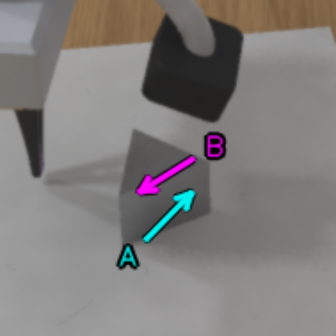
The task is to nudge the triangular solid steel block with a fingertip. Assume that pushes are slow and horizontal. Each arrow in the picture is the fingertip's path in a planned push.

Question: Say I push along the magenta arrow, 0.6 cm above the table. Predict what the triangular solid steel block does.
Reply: It slides, and turns counterclockwise by about 35° (seen from above).
